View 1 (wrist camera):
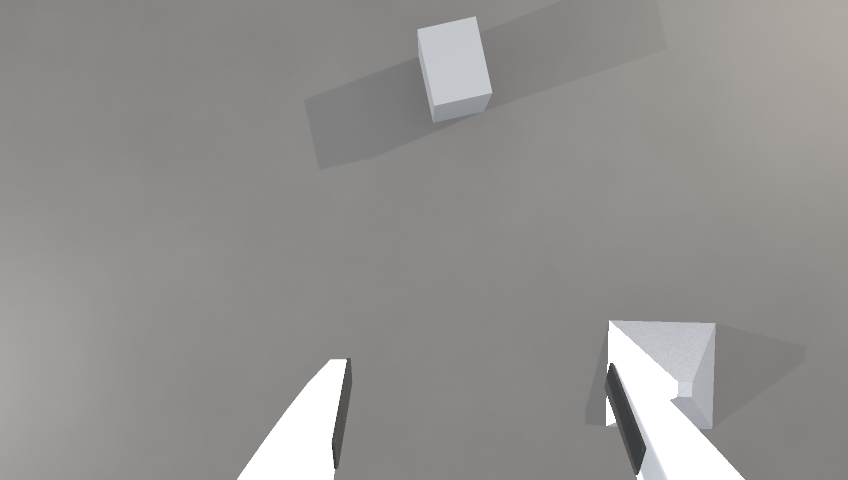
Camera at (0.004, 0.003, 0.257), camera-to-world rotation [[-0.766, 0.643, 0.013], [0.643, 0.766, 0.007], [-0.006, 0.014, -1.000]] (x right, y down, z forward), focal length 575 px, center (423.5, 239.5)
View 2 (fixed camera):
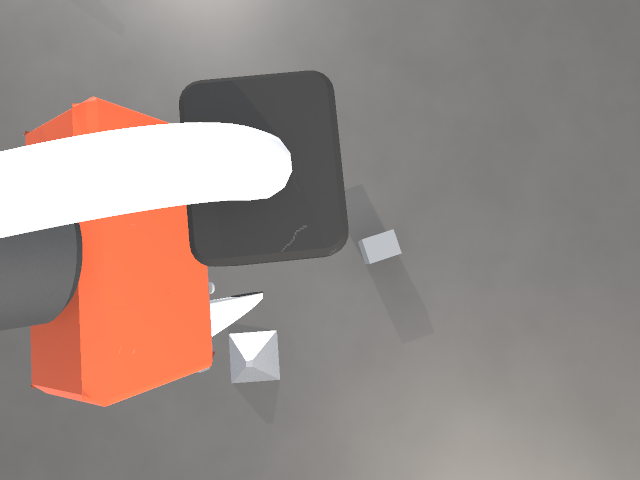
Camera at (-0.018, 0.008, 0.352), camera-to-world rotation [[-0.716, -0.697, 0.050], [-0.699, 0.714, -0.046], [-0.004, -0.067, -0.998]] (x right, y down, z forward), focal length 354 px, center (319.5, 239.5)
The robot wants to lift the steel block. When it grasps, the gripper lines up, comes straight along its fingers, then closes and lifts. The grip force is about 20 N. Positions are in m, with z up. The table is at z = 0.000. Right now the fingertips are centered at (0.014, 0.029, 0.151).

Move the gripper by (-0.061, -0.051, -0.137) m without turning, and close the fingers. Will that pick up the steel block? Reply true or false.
false
